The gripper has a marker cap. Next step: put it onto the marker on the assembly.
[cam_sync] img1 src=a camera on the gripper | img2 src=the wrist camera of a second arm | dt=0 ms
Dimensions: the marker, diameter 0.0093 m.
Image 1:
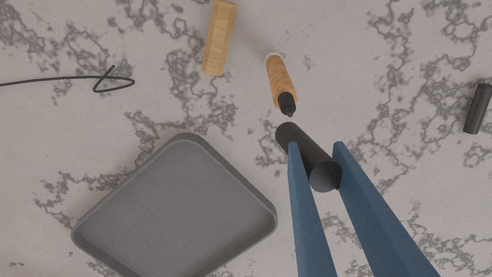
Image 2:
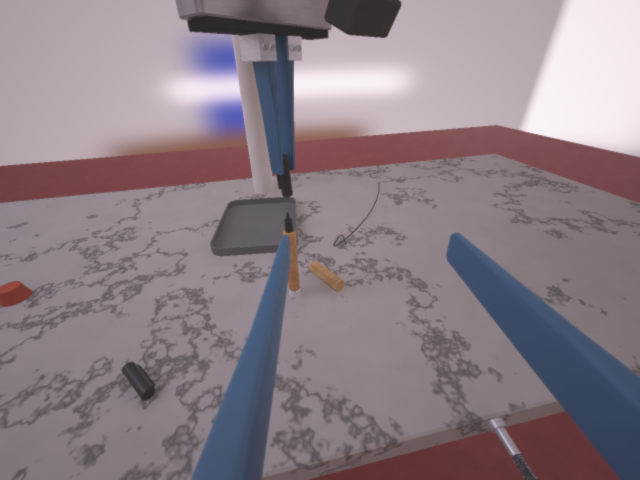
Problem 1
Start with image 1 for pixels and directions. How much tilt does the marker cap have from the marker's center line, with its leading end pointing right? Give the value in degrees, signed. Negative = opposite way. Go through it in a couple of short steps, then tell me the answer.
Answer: Leading end at (287, 133)
30 mm back along its center line: (311, 160)
If it were straight, that would be at (296, 168)
The difference has a component of 17.0 px right
At about 2.72 px/mm, that's 17.0 / 2.72 = 6.2 mm
Its rear end leans asin(6.2 / 30) = 12° that way, so its leading end points left
Answer: -12
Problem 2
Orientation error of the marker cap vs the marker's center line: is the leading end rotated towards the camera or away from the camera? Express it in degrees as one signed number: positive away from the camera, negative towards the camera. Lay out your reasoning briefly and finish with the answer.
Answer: Leading end at (287, 133)
30 mm back along its center line: (311, 160)
If it were straight, that would be at (296, 168)
The difference has a component of 2.8 px towards the camera
At about 2.29 px/mm, that's 2.8 / 2.29 = 1.2 mm
Its rear end leans asin(1.2 / 30) = 2° that way, so its leading end points away from the camera
Answer: +2
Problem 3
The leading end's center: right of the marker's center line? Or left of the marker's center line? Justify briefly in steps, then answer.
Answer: Leading end at (287, 133), marker at (290, 114)
Gap along the axis ≈ 19.9 mm
Pushed straight on, it lands at (283, 116)
Its miss has a component of 7.5 px left
Scale that way ≈ 1.98 px/mm
Offset = 7.5 / 1.98 = 3.8 mm
Answer: left
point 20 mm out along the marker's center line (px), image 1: (295, 131)
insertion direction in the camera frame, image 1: [0.01, -0.45, 0.89]
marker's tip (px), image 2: (287, 212)
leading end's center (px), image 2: (287, 194)
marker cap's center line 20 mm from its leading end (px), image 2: (285, 177)
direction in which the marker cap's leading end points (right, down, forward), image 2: [0.07, 0.73, 0.68]
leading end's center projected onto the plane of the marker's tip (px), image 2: (289, 211)
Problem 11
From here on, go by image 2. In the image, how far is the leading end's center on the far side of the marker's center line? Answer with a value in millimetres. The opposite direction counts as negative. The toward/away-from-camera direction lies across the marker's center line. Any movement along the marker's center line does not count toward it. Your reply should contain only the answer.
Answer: +3.4
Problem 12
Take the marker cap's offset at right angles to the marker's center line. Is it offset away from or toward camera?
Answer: Away
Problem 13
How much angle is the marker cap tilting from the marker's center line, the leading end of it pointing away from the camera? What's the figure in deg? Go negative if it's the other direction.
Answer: +12
